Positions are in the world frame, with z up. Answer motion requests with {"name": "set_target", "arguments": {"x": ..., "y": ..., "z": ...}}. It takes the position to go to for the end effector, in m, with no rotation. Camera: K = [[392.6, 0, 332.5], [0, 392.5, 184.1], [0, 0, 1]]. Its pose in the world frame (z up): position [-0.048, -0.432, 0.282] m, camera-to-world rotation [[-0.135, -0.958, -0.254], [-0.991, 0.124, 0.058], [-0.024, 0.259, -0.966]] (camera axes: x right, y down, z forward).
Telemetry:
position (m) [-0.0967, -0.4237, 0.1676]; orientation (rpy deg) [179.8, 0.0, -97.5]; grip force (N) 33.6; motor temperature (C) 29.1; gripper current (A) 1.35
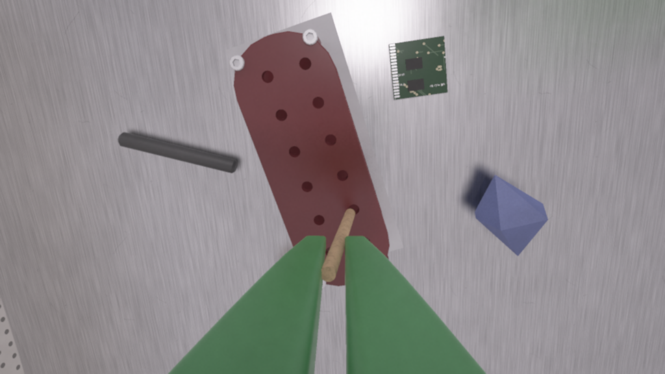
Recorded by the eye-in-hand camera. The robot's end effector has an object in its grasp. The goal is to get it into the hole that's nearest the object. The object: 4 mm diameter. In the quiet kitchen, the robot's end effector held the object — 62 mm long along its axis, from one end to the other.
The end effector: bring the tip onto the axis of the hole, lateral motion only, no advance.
{"name": "set_target", "arguments": {"x": -0.0960, "y": -0.4253, "z": 0.1676}}
